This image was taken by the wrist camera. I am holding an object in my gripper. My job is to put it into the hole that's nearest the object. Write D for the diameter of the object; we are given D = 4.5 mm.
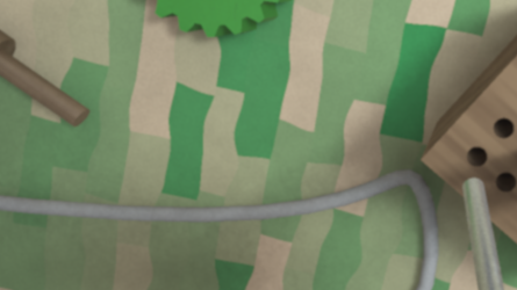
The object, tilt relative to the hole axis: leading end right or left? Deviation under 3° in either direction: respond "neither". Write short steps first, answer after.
Leading end at (473, 186)
30 mm back along its center line: (490, 288)
If it were straight, that would be at (466, 239)
The difference has a component of 23.4 px right
At about 5.87 px/mm, that's 23.4 / 5.87 = 4.0 mm
Its back end leans asin(4.0 / 30) = 8° that way, so its leading end points left
So: Left
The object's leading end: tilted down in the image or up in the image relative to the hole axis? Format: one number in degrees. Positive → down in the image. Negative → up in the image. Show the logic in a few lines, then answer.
Leading end at (473, 186)
30 mm back along its center line: (490, 288)
If it were straight, that would be at (466, 239)
The difference has a component of 53.9 px down in the image
At about 5.46 px/mm, that's 53.9 / 5.46 = 9.9 mm
Its back end leans asin(9.9 / 30) = 19° that way, so its leading end points up in the image
So: -19
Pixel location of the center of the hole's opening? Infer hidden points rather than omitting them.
(477, 156)
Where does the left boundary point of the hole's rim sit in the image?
(466, 156)
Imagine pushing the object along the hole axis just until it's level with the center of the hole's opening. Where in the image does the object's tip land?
(476, 155)
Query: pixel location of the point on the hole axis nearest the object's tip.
(473, 187)
